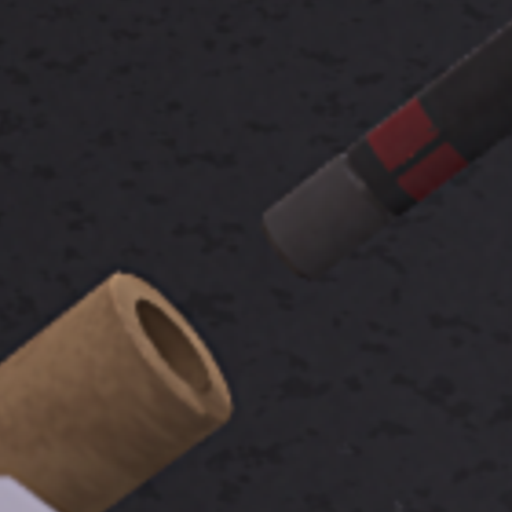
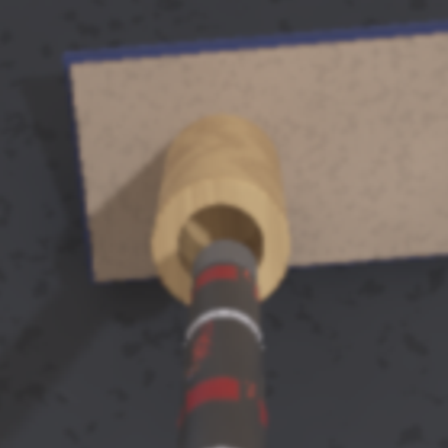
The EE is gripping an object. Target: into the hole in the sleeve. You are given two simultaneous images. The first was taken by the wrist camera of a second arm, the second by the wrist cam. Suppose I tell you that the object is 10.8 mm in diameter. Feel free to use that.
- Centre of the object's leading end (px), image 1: [283, 251]
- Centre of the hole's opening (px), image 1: [173, 345]
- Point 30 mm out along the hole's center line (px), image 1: [357, 206]
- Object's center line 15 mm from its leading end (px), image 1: [378, 178]
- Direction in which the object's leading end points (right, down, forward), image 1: [-0.71, 0.57, 0.41]
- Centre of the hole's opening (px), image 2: [220, 246]
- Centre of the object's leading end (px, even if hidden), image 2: [225, 270]
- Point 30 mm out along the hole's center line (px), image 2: [219, 292]
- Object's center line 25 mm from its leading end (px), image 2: [224, 312]
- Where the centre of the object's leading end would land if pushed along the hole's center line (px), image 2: [225, 242]
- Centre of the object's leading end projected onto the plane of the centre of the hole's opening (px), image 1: [168, 338]
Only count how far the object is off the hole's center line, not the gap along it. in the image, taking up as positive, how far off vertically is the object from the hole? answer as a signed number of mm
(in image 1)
+1.1 mm
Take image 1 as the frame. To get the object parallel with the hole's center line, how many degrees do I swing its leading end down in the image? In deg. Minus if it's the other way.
0
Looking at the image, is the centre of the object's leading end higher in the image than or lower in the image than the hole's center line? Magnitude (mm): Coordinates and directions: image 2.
0.8 mm higher
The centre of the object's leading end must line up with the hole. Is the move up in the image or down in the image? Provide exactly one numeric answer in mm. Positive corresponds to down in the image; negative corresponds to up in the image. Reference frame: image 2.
0.8
